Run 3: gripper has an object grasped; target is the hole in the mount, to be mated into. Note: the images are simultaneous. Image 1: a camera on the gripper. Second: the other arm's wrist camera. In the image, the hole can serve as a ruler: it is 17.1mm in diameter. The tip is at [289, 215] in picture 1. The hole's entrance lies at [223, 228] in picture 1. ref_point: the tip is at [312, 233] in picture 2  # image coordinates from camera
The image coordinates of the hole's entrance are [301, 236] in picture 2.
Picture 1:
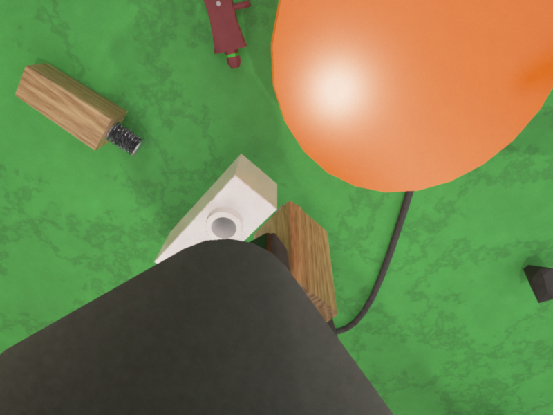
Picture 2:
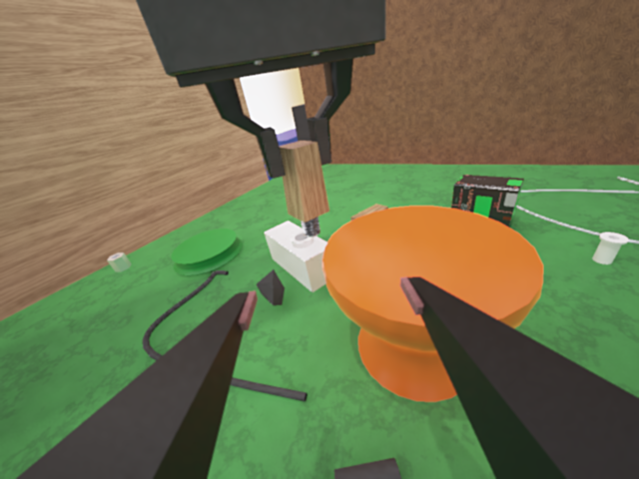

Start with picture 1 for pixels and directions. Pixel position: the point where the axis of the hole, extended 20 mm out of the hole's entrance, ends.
[219, 244]
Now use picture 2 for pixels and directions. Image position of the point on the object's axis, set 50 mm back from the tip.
[302, 178]
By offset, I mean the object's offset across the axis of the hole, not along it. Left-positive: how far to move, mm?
11 mm
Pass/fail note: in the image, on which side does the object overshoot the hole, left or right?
Right
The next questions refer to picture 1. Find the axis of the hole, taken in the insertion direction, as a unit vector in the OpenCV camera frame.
[0.00, -0.47, 0.88]
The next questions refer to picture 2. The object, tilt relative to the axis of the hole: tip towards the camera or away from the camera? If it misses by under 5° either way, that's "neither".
neither
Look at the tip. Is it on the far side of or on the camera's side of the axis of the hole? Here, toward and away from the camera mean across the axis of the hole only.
Camera's side
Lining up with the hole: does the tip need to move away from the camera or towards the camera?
Away
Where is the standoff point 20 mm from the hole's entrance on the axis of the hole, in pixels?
[298, 221]
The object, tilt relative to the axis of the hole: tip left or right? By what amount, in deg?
Left, 2°
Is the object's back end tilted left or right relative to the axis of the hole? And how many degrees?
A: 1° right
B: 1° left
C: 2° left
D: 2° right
D
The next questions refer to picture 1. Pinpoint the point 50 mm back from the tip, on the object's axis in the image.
[292, 269]
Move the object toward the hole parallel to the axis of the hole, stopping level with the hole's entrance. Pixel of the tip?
[288, 192]
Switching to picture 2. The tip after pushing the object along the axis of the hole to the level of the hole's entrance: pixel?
[317, 259]
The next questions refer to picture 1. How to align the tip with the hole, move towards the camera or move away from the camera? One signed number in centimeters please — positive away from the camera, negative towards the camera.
3.2
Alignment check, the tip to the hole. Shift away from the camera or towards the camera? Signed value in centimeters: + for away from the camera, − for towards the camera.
3.2
